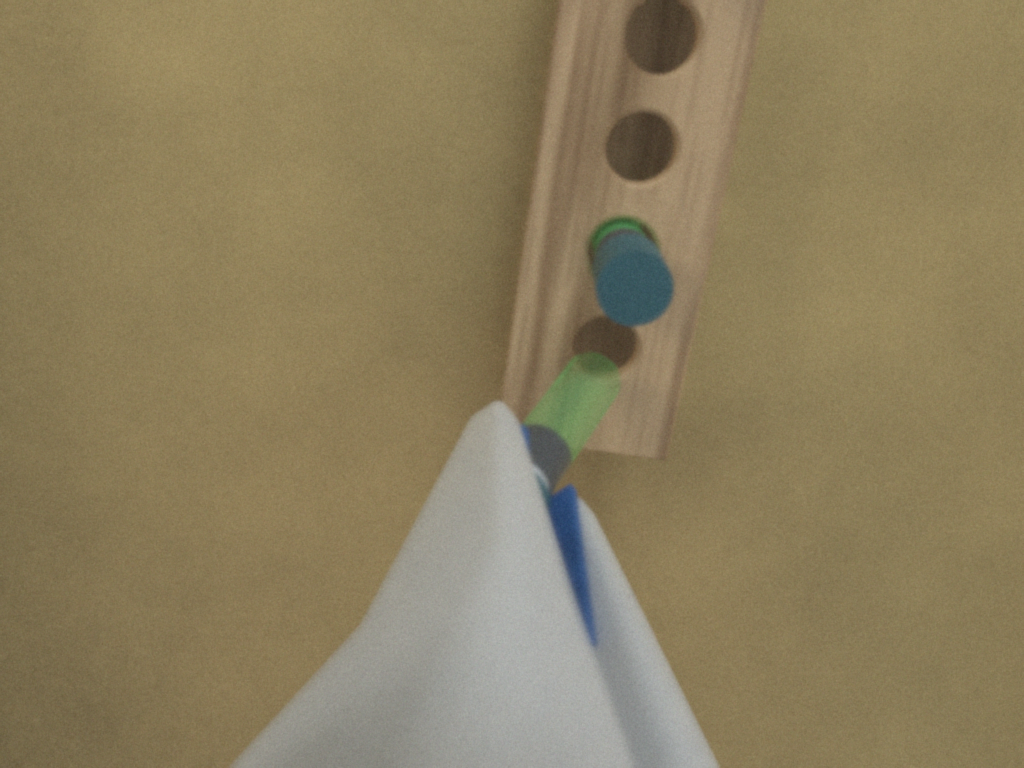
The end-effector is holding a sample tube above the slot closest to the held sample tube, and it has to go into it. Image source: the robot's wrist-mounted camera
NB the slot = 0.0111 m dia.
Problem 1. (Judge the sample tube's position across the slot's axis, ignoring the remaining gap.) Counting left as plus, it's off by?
2.0 mm
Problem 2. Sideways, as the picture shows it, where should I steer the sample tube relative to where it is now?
Further right
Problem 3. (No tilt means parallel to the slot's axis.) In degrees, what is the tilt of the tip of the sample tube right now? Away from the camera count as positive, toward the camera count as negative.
-11°
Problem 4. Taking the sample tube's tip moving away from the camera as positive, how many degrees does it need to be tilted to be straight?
11°
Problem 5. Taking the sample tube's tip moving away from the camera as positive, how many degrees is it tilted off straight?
-11°
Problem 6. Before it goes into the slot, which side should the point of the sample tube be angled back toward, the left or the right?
It should be angled back toward the left.
